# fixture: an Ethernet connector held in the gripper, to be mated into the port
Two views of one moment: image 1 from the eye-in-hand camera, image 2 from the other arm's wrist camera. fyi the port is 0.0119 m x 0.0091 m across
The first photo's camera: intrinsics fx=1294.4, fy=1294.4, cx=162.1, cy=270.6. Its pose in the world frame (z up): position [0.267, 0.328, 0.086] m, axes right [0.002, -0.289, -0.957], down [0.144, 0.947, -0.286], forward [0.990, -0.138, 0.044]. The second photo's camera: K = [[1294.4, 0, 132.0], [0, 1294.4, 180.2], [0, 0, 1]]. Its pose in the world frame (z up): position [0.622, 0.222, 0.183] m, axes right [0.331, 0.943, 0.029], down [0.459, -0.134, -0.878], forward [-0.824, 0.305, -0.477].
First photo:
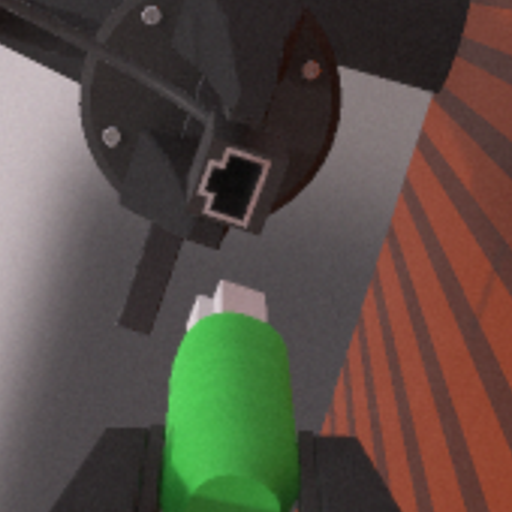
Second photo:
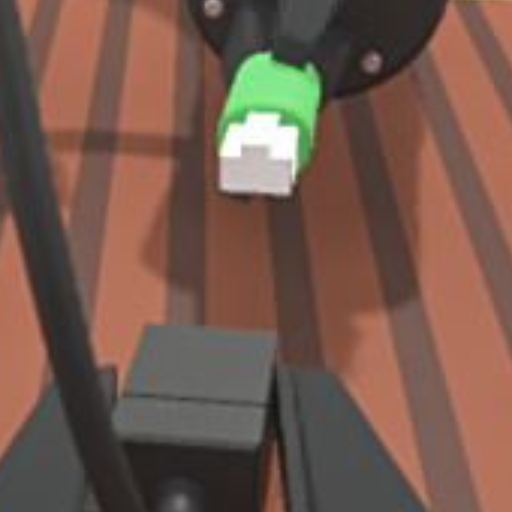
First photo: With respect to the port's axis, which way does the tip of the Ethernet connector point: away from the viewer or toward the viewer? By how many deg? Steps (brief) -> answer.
Tip at [229, 320]
30 mm back along its center line: [229, 421]
If it were straight, that would be at [229, 421]
The difference has a component of 0.0 px toward the viewer
At about 7.24 px/mm, that's 0.0 / 7.24 = 0.0 mm
Its tail end leans asin(0.0 / 30) = 0° that way
Answer: 0°
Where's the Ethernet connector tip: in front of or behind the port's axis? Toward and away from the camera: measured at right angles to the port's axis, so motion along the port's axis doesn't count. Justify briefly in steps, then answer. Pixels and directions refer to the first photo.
The first photo: tip at [229, 320], port at [236, 187]
The second photo: tip at [256, 174], port at [210, 382]
Let g be the gap along the axis, d the offset away from the first photo's camera, and s the offset to the right in the first photo
s ≈ -1.5 mm
In the first photo it looks 19.1 mm out along the axis: 0.31 g + 0.95 d + 0.01 s = 19.1
In the second photo it looks 34.7 mm out along the axis: 0.52 g - 0.13 d - 0.84 s = 34.7
Solving: g = 64.1 mm, d = -0.8 mm
Answer: In front
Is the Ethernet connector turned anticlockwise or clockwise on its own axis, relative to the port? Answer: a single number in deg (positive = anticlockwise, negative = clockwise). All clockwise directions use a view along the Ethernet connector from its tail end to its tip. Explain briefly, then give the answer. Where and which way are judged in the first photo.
Across its tip, its midline runs from [200, 311] to [258, 330]
Matched to the port, that would run from [200, 311] to [258, 330]
So it's rolled about 0°
Answer: 0
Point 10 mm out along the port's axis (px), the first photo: [237, 204]
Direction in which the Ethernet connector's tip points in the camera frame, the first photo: [0.05, -0.37, 0.93]
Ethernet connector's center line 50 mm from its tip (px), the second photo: [278, 82]
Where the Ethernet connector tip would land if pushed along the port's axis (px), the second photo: [208, 369]
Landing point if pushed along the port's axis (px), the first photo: [228, 183]
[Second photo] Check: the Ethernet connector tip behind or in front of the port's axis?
In front
